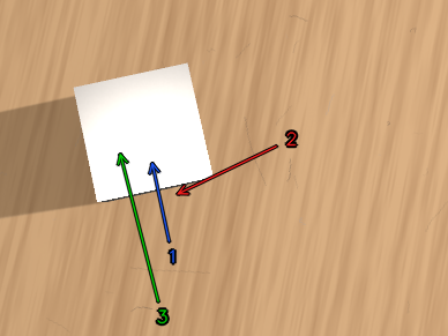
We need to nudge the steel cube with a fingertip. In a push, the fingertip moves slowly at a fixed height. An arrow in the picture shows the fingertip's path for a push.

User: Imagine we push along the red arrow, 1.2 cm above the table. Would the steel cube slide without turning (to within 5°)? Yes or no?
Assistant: No

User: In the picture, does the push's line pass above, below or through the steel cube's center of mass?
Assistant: Below it

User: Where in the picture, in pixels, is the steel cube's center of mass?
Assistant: (144, 137)

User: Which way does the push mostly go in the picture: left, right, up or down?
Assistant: left
